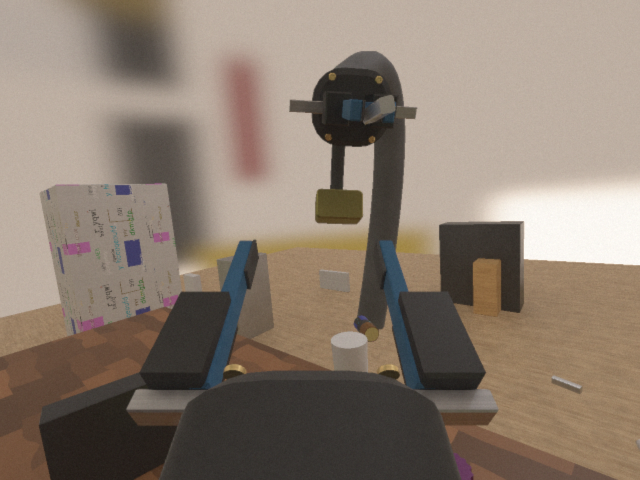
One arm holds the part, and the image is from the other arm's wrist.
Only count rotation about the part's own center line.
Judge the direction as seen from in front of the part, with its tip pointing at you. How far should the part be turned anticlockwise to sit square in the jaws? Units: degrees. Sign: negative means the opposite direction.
-18

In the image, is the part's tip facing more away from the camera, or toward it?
Toward

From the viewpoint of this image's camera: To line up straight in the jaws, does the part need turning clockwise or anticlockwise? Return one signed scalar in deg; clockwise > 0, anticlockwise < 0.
18

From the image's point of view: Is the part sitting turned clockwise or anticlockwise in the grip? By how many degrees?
Anticlockwise, 18 degrees
